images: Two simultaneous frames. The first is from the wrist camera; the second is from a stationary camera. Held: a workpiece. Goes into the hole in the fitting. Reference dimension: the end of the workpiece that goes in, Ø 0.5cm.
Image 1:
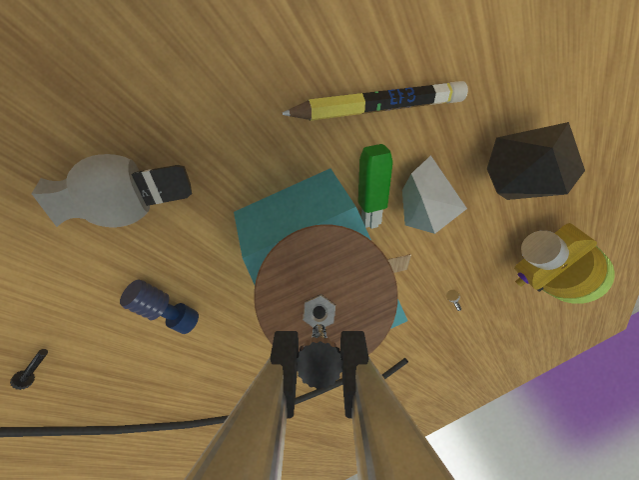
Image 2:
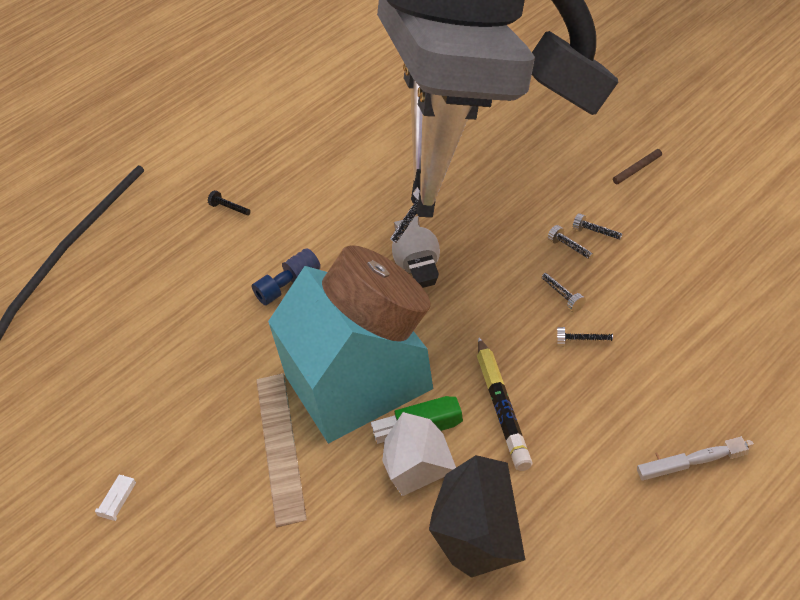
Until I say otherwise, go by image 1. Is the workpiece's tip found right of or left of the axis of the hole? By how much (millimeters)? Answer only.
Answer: 0.1 mm right
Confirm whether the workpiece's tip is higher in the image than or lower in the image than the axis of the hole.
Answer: Lower
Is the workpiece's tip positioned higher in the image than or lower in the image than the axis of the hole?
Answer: Lower
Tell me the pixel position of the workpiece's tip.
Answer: [319, 330]
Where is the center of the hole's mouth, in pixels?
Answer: [319, 312]
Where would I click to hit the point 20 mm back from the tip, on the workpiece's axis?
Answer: [319, 348]
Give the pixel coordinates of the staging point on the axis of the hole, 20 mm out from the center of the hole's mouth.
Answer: [319, 324]
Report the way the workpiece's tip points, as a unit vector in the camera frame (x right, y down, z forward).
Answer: [0.00, 0.02, 1.00]
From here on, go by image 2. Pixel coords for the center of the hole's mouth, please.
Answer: [379, 267]
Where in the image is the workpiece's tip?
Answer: [393, 240]
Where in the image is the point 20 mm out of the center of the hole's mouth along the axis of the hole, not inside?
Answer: [398, 240]
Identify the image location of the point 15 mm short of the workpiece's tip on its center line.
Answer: [407, 219]
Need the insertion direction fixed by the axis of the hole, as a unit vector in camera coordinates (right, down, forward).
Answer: [-0.55, 0.77, 0.33]
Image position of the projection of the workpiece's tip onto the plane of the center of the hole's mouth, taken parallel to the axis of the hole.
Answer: [375, 265]
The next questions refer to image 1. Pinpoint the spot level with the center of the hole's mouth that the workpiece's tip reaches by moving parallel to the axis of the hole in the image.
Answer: [319, 318]
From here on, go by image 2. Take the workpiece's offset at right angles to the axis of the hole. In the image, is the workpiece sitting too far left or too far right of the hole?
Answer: Left
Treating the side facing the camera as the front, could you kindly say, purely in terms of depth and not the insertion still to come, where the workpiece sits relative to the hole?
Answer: In front of it
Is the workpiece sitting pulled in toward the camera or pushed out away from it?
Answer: Pulled in toward the camera, 1.0 mm.
